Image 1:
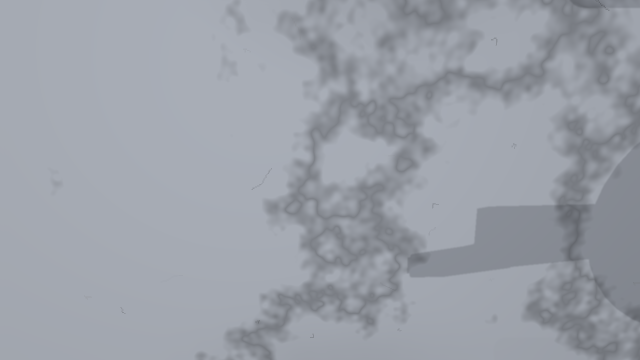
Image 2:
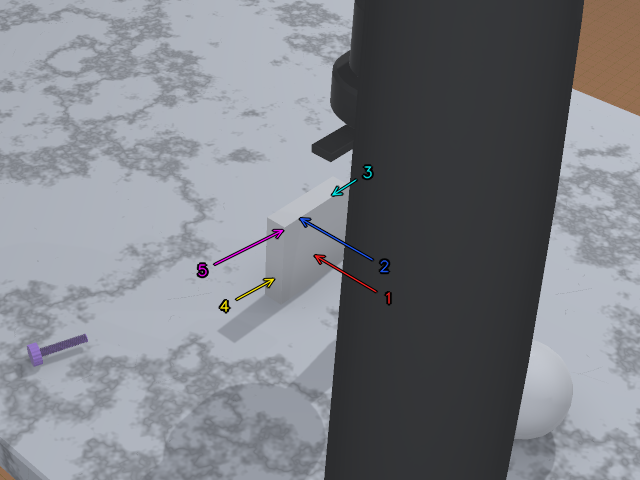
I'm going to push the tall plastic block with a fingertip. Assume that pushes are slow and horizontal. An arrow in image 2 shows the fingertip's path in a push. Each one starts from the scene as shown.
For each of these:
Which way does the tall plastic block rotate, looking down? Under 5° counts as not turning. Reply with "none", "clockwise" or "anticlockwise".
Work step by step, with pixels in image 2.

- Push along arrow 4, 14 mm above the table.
Center of mass: (307, 240)
Path: (236, 299) to (273, 279)
The line of the push goes through the center of mass.
That leaves almost no lever to turn it.
Answer: none

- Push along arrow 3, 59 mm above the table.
Center of mass: (307, 240)
Path: (355, 180) to (332, 194)
The line of the push goes through the center of mass.
That leaves almost no lever to turn it.
Answer: none
